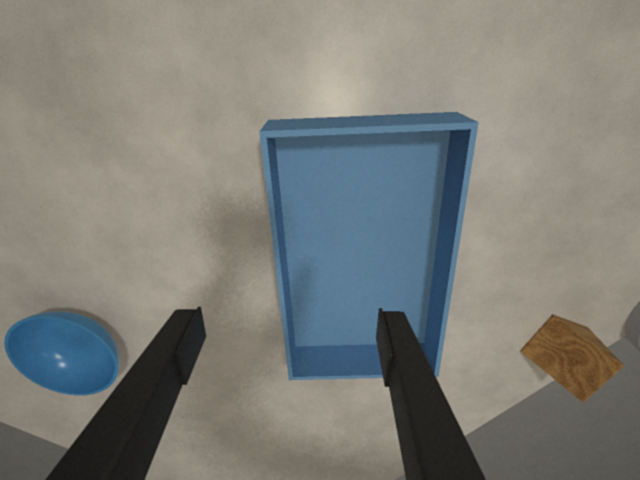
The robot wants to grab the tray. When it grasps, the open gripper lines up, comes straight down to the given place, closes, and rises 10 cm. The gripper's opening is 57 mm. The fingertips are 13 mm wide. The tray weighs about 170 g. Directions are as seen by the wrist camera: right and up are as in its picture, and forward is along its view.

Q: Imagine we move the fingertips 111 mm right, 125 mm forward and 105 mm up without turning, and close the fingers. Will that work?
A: No

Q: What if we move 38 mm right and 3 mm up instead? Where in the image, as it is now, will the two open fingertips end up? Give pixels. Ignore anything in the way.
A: [319, 311] and [492, 312]

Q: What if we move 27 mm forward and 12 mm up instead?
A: [225, 275] and [366, 276]

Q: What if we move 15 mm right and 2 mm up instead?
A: [251, 316] and [424, 318]

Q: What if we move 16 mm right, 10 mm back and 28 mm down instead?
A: [245, 423] and [435, 425]
